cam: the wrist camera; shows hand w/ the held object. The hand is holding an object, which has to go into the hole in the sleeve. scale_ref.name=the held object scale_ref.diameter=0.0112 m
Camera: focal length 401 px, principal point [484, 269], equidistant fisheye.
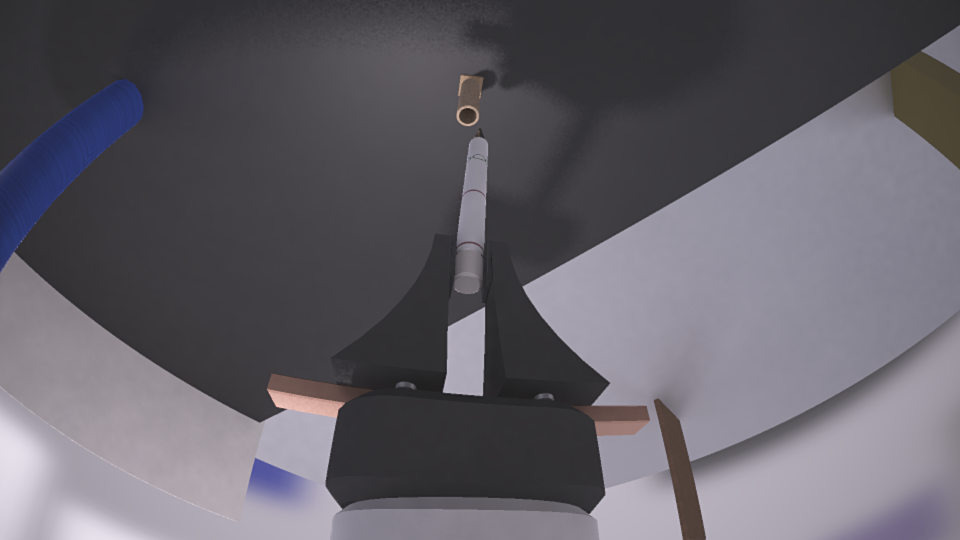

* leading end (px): [480, 128]
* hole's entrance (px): [467, 116]
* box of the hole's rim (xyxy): [458, 107, 476, 124]
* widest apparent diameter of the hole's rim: 18 px
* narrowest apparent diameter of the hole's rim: 16 px
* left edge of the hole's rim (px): [458, 115]
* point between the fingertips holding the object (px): [469, 248]
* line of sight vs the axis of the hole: 22 degrees
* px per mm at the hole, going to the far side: 1.4
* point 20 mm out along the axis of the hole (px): [466, 128]
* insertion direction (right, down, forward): [0.00, -0.69, 0.72]
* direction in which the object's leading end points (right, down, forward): [0.02, -0.68, 0.73]
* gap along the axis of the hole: 8.2 mm
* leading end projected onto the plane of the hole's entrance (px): [480, 124]

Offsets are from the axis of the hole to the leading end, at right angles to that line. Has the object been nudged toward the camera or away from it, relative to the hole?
Away from it

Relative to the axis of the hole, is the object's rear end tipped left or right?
left

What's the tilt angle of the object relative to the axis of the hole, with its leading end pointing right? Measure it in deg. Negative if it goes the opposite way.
+2
